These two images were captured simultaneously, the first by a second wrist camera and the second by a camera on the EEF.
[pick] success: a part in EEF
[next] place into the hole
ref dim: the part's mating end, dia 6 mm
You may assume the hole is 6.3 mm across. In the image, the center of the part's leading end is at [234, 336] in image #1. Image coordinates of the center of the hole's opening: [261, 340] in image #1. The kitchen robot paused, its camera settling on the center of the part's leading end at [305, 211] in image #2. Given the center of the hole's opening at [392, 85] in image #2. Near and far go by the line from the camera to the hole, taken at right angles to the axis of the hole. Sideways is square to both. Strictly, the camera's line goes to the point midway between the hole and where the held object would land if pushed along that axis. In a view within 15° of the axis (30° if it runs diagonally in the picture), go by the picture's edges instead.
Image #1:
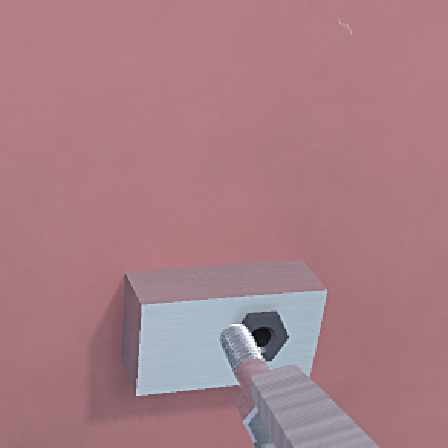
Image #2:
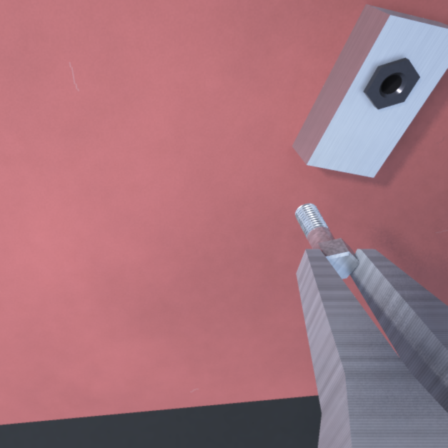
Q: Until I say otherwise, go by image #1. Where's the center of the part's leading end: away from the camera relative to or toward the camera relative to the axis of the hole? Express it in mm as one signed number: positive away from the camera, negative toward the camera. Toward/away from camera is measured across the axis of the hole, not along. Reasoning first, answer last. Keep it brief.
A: Image #1: tip at [234, 336], hole at [261, 340]
Image #2: tip at [305, 211], hole at [392, 85]
Let g be the gap along the axis, d the offset away from image #1's camera, and s the offset to the right in image #1
s ≈ -4.5 mm
In image #1 it looks -3.3 mm out along the axis: 0.67 g + 0.74 d + 0.01 s = -3.3
In image #2 it looks 35.6 mm across the axis (down is positive): -0.77 d - 0.64 s = 35.6
Solving: g = 42.1 mm, d = -42.5 mm
Answer: -42.5
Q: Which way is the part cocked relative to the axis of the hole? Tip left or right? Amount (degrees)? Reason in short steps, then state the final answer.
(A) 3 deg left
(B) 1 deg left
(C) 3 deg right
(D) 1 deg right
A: Tip at [234, 336]
10 mm back along its center line: [250, 369]
If it were straight, that would be at [254, 369]
The difference has a component of 3.1 px left
At about 5.71 px/mm, that's 3.1 / 5.71 = 0.5 mm
Its tail end leans asin(0.5 / 10) = 3° that way, so its tip points right
Answer: C
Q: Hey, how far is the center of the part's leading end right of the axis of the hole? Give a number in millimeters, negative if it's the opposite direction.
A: -4.5
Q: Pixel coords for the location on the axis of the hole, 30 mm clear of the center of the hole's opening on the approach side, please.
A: [308, 416]
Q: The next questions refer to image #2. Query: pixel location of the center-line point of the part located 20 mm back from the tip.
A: [331, 258]
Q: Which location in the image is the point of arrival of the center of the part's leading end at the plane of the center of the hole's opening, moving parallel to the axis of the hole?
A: [261, 146]
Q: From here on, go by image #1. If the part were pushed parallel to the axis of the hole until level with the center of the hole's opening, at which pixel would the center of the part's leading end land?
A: [166, 230]
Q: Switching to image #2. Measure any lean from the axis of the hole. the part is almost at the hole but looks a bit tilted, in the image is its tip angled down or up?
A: its tip is angled up.
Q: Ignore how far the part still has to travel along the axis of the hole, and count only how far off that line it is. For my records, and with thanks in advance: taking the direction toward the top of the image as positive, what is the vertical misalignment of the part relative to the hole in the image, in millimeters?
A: -39.2 mm
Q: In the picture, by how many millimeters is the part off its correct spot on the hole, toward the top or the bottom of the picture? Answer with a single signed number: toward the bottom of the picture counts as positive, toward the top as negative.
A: +39.2 mm
